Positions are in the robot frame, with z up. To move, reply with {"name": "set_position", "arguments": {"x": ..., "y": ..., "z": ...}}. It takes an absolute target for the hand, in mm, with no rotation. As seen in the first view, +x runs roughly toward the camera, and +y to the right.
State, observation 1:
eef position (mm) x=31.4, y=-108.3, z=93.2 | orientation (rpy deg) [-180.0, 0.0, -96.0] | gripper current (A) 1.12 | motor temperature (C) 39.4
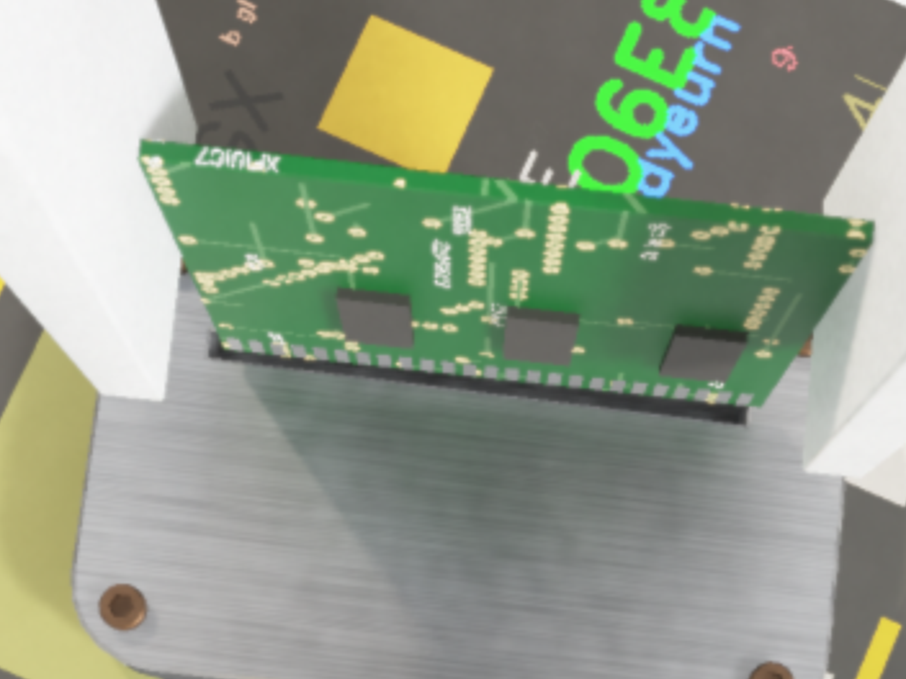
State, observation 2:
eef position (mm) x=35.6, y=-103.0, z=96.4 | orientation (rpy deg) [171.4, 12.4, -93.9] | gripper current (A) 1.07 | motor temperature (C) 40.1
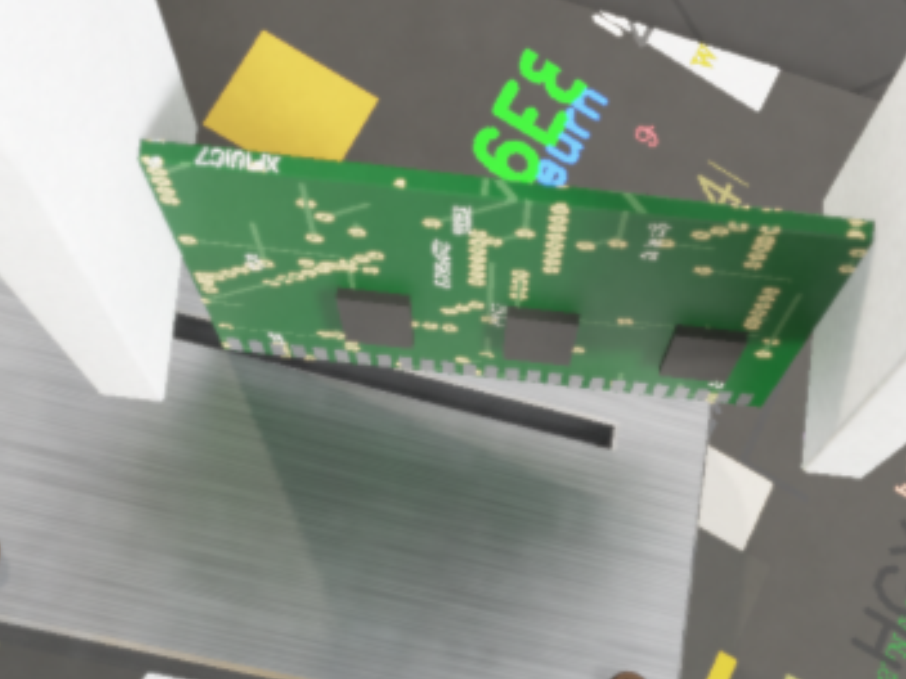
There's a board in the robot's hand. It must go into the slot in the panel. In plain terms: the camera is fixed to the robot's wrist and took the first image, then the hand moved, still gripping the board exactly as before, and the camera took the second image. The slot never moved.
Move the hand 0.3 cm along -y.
{"name": "set_position", "arguments": {"x": 35.6, "y": -106.0, "z": 96.4}}
